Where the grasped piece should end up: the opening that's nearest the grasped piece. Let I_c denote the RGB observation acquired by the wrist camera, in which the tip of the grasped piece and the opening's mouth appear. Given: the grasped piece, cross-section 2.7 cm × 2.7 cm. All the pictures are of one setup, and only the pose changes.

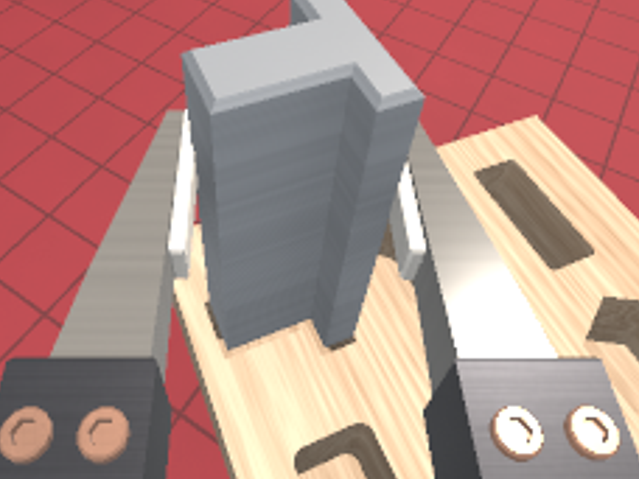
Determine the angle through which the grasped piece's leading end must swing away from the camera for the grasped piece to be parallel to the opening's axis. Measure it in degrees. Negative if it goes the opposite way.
0

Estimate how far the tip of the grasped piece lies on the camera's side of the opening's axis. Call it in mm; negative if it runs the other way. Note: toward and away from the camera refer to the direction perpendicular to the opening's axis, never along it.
-0.3

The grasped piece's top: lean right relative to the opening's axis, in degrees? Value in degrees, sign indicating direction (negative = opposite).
0
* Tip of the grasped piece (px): [273, 306]

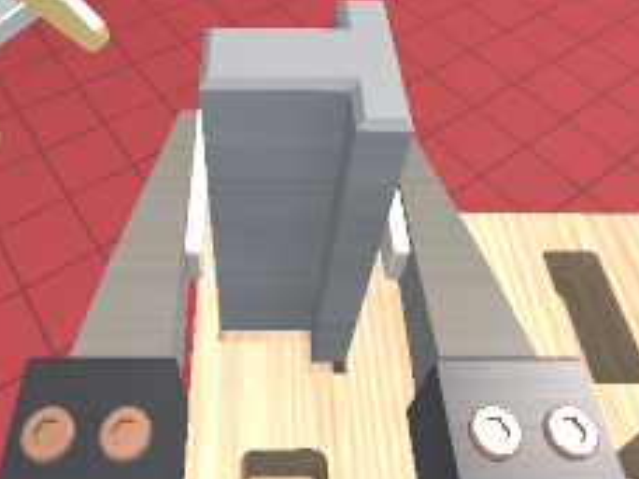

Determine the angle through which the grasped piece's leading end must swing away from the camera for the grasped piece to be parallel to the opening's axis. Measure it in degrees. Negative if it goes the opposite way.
0

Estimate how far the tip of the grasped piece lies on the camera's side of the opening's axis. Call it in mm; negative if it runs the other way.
0.0

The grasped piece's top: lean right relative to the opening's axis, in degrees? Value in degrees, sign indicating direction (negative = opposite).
0
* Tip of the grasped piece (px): [280, 306]

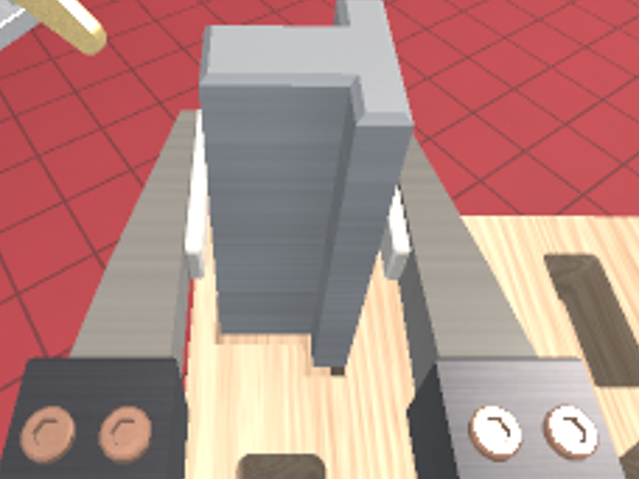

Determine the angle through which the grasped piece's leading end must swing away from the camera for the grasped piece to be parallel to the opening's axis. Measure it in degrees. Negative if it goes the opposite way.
0

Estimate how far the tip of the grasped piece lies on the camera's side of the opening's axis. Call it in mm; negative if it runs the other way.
-0.4

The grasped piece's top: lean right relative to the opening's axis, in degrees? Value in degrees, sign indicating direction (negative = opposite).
0
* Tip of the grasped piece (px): [280, 310]

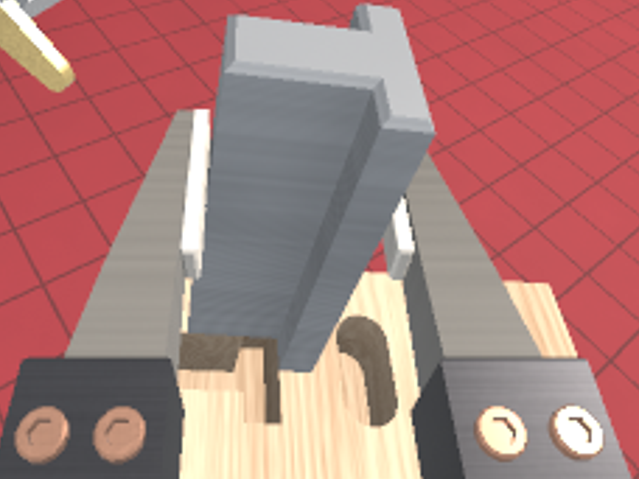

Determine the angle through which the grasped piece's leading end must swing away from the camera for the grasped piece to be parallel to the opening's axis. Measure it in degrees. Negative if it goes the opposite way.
0

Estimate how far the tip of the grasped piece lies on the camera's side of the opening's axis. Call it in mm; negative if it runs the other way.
-3.4

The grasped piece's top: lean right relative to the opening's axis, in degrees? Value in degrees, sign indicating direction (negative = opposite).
0
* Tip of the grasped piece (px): [248, 312]
